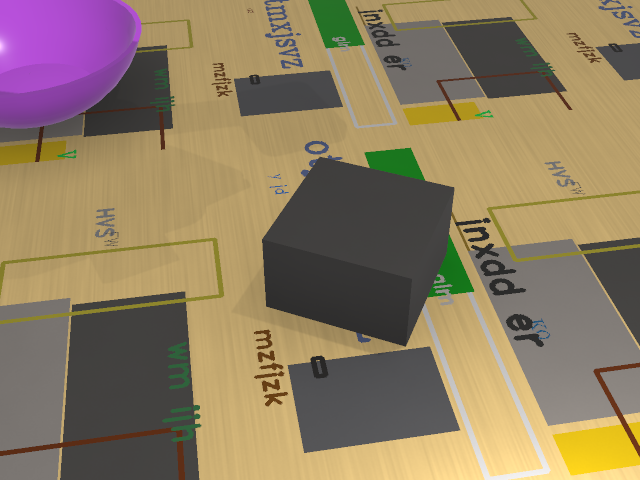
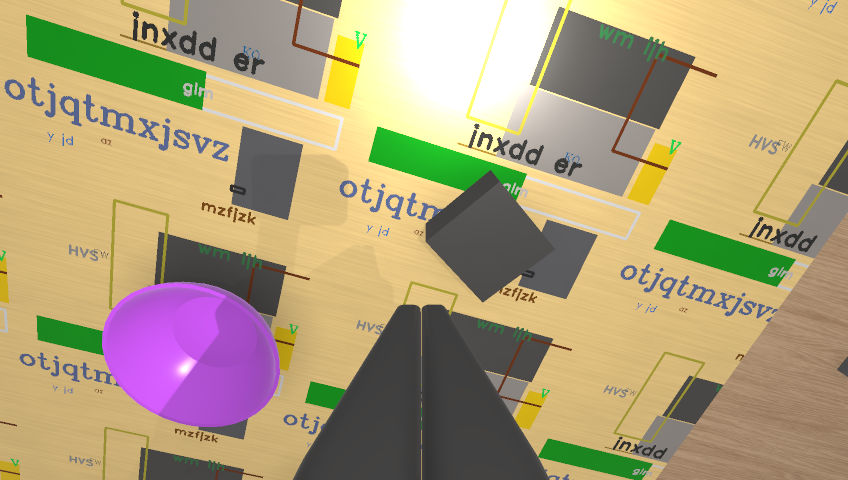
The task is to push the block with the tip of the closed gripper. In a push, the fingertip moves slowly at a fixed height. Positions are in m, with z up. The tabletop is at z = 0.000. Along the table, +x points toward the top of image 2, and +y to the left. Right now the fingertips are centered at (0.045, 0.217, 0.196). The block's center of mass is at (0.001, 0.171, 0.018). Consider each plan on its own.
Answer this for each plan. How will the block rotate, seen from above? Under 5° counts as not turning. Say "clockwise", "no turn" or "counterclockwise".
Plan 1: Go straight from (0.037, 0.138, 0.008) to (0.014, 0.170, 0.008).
counterclockwise
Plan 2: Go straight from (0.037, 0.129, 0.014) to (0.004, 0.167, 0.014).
no turn
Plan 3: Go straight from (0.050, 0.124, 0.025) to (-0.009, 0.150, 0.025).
clockwise
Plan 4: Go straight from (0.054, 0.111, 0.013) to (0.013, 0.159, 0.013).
no turn
